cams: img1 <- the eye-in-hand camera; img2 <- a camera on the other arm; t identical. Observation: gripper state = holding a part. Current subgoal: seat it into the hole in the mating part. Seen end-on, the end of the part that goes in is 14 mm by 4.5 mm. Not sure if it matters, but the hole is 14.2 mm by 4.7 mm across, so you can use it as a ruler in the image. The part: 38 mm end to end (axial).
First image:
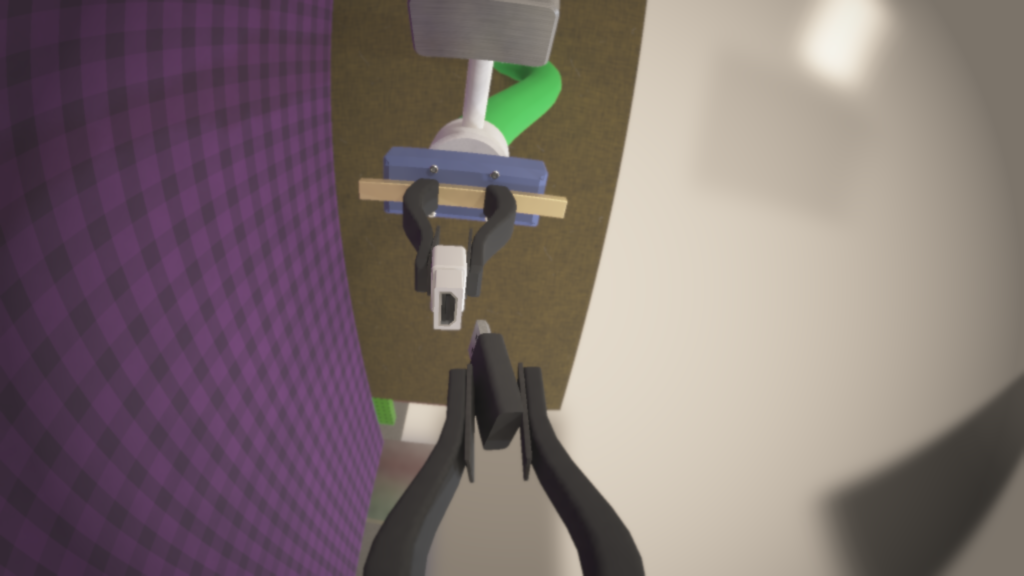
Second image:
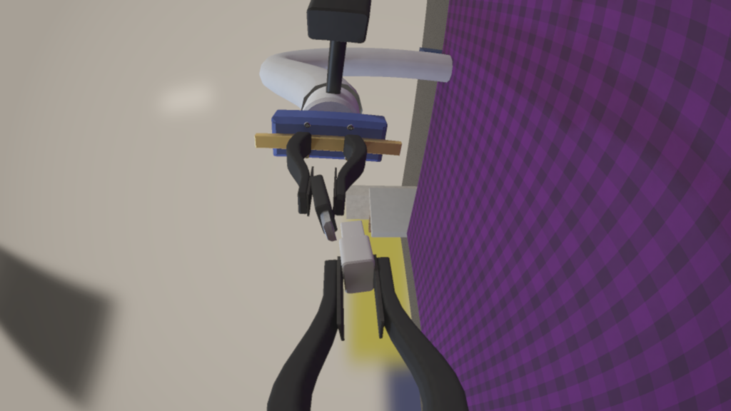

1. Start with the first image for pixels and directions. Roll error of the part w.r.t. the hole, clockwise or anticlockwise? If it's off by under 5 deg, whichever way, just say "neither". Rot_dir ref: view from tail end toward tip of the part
clockwise
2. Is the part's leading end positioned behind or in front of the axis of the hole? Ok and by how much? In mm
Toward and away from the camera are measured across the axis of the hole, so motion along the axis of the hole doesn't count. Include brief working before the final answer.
The first image: tip at [478, 335], hole at [447, 309]
The second image: tip at [329, 232], hole at [352, 236]
Let g be the gap along the axis, d the offset away from the first image's camera, and s the offset to the right in the first image
s ≈ 10.0 mm
In the first image it looks 8.6 mm out along the axis: 0.66 g + 0.75 d - 0.04 s = 8.6
In the second image it looks 3.6 mm out along the axis: 0.72 g - 0.69 d + 0.12 s = 3.6
Solving: g = 8.0 mm, d = 4.9 mm
Answer: behind, 4.9 mm
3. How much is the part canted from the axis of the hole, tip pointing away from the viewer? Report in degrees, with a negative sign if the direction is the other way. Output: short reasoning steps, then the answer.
If it were straight, the part would be seen about 46° from end-on
It's seen about 46° from end-on
Its tail end leans 46 - 46 = 0°
Answer: 0
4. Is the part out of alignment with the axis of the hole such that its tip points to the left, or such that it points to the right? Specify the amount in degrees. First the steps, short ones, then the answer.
Tip at [478, 335]
30 mm back along its center line: [497, 409]
If it were straight, that would be at [486, 410]
The difference has a component of 11.0 px to the right
At about 3.55 px/mm, that's 11.0 / 3.55 = 3.1 mm
Its tail end leans asin(3.1 / 30) = 6° that way, so its tip points to the left
Answer: left, 6 deg
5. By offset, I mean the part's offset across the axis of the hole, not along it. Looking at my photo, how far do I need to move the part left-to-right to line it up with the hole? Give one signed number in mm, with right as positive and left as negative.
-10.0 mm
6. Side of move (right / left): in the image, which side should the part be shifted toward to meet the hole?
Left
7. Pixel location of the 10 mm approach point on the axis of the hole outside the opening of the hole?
[448, 330]
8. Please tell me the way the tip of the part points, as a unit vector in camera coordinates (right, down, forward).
[-0.23, -0.61, 0.75]
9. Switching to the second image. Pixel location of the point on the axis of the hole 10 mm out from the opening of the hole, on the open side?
[349, 222]
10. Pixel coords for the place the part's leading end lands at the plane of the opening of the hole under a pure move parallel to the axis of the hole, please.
[330, 244]
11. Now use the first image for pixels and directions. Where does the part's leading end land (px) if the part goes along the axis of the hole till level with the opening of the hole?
[477, 318]
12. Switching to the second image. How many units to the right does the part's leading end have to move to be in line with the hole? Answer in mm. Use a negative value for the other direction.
+10.4
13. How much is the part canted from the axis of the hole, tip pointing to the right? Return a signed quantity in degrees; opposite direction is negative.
+6
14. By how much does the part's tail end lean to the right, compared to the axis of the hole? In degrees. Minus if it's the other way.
-6
